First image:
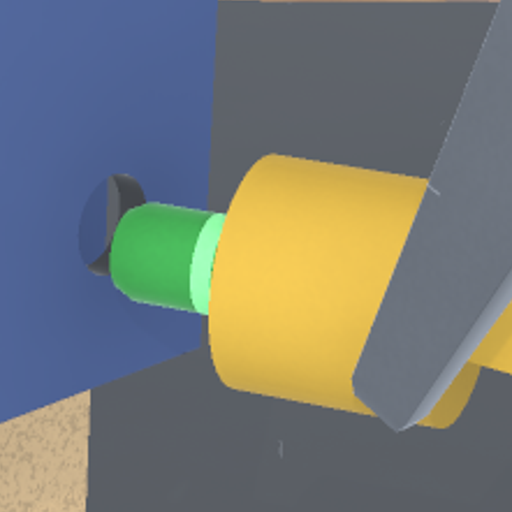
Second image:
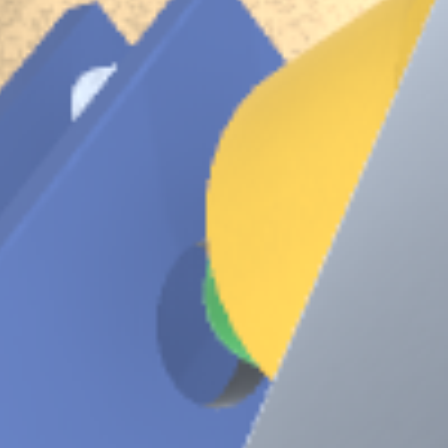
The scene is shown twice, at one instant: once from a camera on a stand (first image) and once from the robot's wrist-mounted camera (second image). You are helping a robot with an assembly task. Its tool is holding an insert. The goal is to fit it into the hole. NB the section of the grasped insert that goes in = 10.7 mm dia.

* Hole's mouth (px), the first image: (112, 224)
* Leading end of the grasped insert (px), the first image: (127, 248)
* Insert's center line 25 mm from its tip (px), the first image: (347, 287)
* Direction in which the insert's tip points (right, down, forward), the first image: [-0.95, -0.16, 0.28]
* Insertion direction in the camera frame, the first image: [-0.84, -0.21, 0.50]
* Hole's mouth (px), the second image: (218, 322)
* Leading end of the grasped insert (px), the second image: (258, 297)
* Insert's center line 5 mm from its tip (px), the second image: (294, 277)
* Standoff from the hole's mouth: 2 mm
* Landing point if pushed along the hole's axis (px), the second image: (236, 301)
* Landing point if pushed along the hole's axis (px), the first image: (110, 243)
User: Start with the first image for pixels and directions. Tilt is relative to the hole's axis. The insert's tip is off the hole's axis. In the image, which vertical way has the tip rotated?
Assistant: Down
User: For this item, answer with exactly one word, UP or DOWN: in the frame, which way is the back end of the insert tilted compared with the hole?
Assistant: UP
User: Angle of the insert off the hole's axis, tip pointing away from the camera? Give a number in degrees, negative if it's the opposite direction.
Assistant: -13.7
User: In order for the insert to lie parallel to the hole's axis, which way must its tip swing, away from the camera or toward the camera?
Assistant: Away
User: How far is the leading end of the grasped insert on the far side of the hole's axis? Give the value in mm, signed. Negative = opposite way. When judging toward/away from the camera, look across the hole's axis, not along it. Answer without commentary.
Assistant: 1
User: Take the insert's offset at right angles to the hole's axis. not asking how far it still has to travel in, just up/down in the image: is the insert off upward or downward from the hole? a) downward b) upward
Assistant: a
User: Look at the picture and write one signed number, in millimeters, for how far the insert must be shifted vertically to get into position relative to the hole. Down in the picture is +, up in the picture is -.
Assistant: -2 mm
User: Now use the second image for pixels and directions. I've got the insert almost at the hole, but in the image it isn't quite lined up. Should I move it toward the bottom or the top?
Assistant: bottom
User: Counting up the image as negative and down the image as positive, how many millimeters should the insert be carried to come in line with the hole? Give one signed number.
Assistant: +1 mm
